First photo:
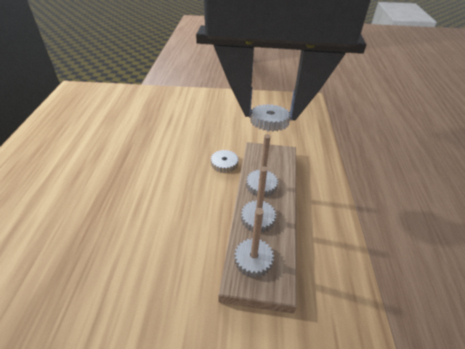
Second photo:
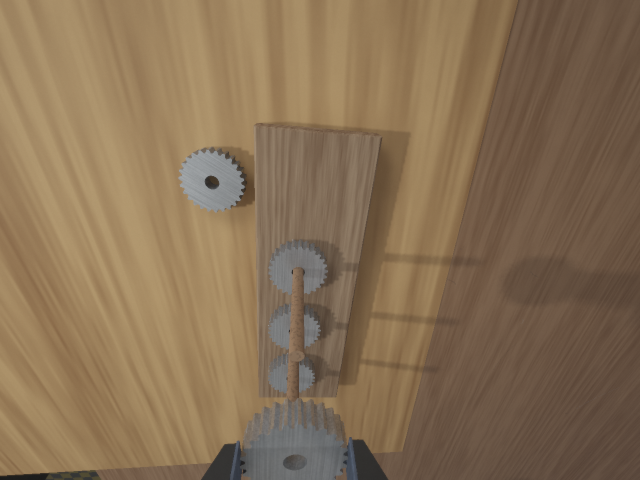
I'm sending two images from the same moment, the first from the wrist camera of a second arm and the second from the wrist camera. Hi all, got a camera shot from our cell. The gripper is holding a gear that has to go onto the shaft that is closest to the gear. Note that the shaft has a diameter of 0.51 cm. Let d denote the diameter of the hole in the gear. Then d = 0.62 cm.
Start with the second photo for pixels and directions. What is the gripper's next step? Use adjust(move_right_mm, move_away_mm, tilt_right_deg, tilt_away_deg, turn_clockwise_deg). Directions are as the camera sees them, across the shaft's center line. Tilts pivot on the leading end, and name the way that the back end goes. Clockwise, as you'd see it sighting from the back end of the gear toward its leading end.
adjust(0.0, -8.9, -1, 6, 0)
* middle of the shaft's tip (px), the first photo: (267, 136)
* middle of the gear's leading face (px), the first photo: (269, 122)
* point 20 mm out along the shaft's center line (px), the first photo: (269, 113)
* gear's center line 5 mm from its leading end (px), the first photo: (270, 115)
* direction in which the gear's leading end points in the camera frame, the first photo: [-0.04, 0.79, 0.61]
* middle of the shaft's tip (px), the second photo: (296, 356)
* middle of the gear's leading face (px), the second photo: (295, 434)
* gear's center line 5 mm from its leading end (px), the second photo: (295, 453)
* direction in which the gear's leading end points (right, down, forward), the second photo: [-0.07, -0.36, 0.93]
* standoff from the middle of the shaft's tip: 18.9 mm
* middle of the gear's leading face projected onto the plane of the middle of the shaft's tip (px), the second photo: (296, 374)
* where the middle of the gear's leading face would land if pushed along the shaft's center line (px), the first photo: (267, 143)
